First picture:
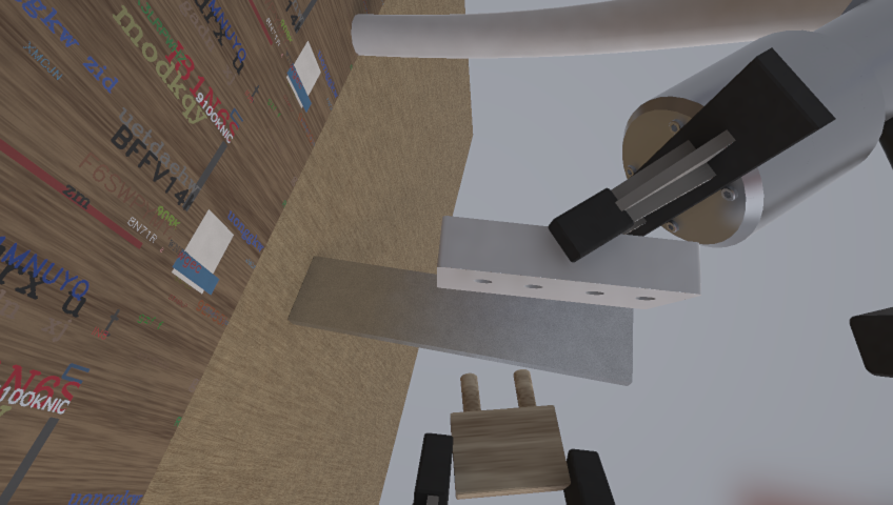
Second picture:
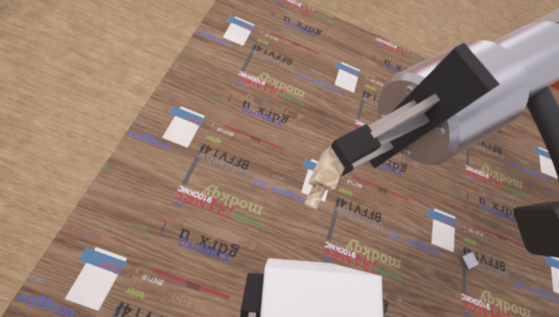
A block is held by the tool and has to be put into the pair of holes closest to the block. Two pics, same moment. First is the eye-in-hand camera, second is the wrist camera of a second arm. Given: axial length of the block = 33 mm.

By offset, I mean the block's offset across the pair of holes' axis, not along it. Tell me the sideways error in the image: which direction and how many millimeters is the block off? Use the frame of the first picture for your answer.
Left, 2.1 mm
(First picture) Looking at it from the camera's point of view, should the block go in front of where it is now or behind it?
front
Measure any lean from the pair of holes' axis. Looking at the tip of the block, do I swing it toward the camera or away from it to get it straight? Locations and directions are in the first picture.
Toward
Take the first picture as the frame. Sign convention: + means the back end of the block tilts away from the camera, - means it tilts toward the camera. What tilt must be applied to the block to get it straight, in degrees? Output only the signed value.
+20.9
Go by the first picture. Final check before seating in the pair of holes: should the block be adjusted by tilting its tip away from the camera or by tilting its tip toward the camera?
It should be adjusted by tilting its tip 20.9° toward the camera.
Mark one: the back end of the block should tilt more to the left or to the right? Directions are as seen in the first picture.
left
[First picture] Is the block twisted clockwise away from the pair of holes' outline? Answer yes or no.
No
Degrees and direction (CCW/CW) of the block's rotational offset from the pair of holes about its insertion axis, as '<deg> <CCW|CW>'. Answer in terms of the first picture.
2.2 CCW
